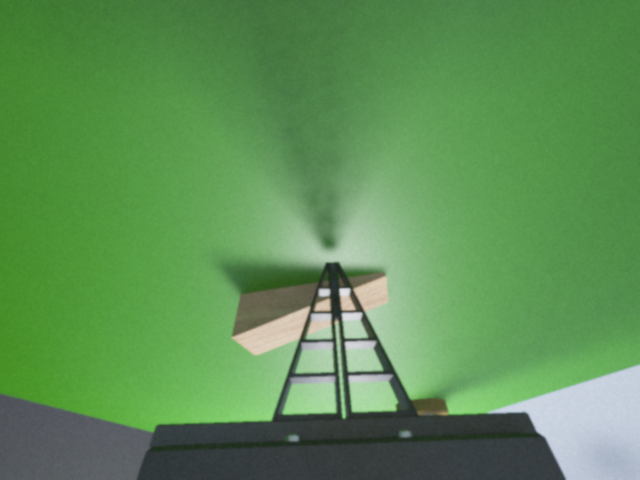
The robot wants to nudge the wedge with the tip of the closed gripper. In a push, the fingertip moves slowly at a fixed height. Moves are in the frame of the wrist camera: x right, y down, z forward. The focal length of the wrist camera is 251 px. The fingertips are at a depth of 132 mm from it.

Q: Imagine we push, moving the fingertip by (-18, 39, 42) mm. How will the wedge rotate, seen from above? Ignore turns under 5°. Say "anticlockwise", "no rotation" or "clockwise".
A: clockwise
